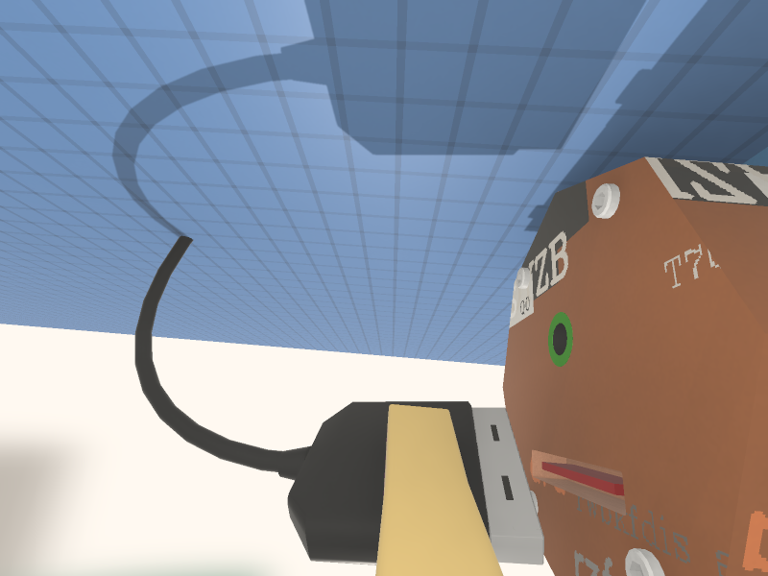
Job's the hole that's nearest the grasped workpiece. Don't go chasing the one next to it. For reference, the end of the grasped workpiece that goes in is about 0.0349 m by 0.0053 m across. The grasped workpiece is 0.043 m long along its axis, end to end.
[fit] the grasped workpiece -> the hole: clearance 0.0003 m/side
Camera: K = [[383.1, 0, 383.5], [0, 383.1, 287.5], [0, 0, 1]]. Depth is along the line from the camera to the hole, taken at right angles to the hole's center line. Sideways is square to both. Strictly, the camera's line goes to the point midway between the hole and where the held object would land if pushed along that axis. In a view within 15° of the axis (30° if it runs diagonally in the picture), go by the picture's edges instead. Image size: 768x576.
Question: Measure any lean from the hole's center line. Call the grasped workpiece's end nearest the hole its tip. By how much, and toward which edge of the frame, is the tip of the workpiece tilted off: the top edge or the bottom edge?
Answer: 4° toward the top edge
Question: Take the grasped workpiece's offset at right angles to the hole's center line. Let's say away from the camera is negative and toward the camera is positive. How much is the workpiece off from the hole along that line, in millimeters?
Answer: -1.9 mm
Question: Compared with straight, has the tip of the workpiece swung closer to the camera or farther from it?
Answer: closer
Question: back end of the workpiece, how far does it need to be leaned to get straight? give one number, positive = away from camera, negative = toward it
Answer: -10°
